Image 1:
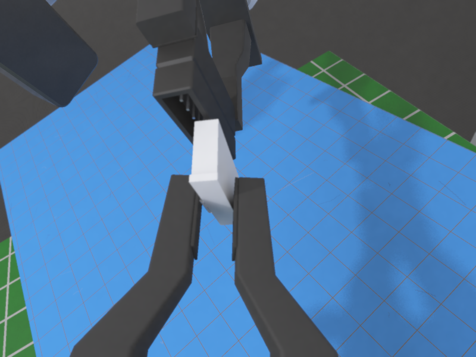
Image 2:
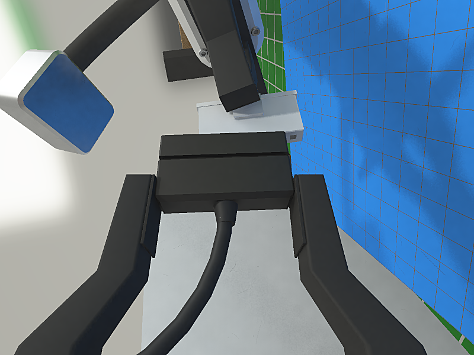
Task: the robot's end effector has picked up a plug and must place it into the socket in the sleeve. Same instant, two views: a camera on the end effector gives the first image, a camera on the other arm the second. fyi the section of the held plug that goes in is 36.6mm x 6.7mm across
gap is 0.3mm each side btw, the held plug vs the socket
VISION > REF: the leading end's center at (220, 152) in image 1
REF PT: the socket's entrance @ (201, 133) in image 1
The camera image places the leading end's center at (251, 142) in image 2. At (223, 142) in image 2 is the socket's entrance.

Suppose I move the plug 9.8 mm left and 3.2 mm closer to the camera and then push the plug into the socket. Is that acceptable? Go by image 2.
No. Swing the plug's tail end 2° right, pivoting on its leading end. Twist it 6° counterclockwise, as seen from its tail end. Then make that move, and guide it straight in.

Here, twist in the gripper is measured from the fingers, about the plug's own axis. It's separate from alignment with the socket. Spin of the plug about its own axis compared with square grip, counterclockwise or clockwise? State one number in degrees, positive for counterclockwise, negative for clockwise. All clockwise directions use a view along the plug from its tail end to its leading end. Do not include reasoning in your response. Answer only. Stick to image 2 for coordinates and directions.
12

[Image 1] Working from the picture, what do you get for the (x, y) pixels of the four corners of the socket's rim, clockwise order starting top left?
(161, 98), (188, 93), (230, 158), (210, 161)

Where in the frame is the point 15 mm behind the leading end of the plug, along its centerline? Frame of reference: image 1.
(219, 194)

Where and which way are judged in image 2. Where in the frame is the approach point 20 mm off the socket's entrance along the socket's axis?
(222, 100)

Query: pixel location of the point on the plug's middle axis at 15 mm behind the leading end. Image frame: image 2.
(247, 111)

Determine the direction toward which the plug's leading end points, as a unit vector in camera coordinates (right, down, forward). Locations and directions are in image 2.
[0.08, 0.85, -0.52]

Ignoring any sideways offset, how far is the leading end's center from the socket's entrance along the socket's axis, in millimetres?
1.9 mm

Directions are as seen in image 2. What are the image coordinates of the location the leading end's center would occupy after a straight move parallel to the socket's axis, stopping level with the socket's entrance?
(252, 146)

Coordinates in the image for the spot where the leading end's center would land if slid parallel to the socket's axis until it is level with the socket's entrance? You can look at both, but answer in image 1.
(220, 147)
